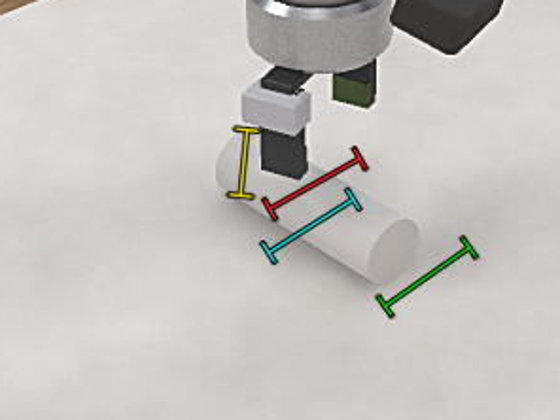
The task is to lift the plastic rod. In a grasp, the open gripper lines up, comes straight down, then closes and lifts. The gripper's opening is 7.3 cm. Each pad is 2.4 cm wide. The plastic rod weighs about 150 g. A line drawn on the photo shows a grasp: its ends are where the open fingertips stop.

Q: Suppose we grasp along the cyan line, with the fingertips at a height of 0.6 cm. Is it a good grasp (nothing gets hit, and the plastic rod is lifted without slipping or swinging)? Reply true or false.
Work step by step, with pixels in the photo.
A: Open fingertips: [268, 252] and [353, 199]
Way in: clear.
The fingers overlap it by 3.5 cm from their tips.
Width at the pads: 4.1 cm
Once gripped, the pads press on it head-on.
Weight: about 150 g
Center of mass: [314, 204], 0.1 cm horizontally from the middle of where it's gripped
The pads can hold that.
Answer: true
